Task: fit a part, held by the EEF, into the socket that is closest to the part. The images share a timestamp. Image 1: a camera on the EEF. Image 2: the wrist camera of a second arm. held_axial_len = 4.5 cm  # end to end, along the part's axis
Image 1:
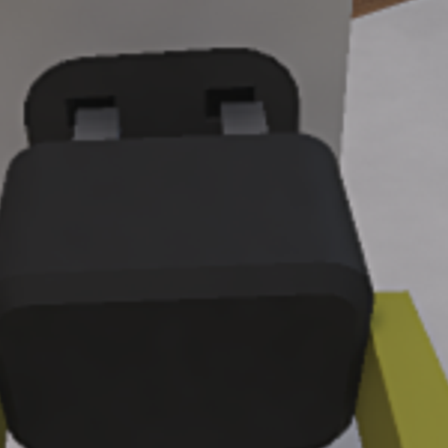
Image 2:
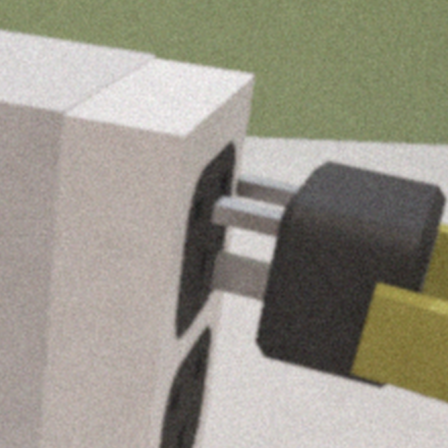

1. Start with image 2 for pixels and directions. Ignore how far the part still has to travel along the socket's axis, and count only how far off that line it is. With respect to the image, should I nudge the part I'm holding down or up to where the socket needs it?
down
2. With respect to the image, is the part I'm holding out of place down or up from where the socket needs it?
up
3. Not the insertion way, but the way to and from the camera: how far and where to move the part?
0.8 mm closer to the camera
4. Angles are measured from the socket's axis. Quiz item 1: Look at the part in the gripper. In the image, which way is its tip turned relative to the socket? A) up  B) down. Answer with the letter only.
A
